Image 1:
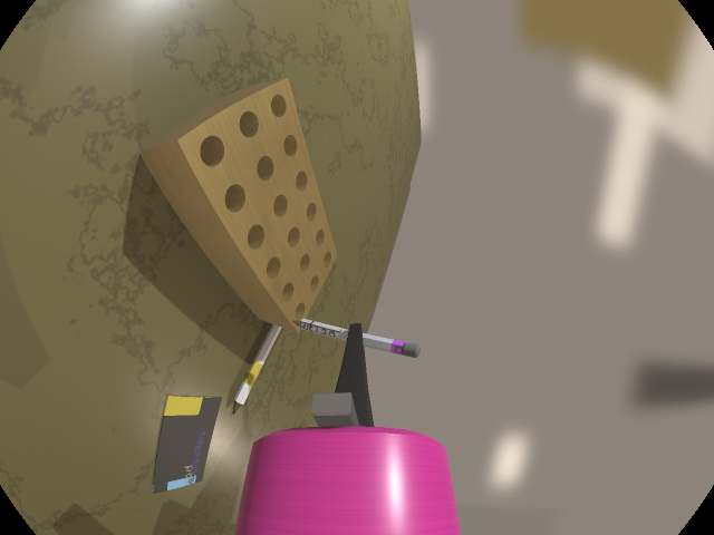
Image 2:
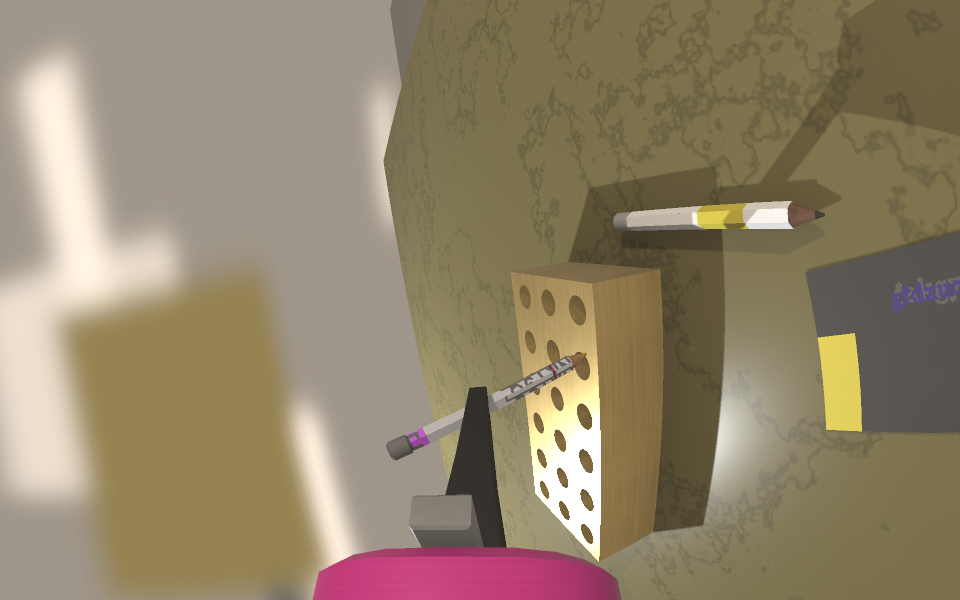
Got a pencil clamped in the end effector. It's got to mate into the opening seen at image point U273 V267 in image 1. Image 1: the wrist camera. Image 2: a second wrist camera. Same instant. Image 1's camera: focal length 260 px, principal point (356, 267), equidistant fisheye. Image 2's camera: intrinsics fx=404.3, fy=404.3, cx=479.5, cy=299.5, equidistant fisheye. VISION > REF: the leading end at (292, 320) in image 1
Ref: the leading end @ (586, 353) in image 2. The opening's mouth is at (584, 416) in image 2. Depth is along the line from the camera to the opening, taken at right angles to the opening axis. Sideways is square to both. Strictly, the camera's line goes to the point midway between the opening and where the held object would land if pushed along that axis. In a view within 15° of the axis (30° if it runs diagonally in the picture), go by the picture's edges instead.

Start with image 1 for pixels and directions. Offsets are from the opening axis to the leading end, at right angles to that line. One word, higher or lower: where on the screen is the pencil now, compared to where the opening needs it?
lower

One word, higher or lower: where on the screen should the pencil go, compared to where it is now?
higher

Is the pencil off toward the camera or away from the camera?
away from the camera

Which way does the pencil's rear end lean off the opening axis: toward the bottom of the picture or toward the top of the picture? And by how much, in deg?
up, 3°

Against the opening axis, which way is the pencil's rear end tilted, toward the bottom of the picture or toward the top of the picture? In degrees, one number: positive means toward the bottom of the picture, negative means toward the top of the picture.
-3

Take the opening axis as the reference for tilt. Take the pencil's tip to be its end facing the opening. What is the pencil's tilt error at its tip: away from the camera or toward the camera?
The tip is off by 11° away from the camera.

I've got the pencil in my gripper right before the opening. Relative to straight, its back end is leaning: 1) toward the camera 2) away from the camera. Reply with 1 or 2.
1
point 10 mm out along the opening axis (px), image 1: (287, 271)
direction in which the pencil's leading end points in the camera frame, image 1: [-0.88, -0.09, 0.47]
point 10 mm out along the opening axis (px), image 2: (566, 423)
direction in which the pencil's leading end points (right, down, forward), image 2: [0.88, -0.37, 0.31]
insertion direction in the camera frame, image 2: [0.93, -0.19, 0.31]
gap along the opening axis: 6.2 mm
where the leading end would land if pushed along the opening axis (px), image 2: (598, 349)
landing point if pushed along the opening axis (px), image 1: (284, 318)
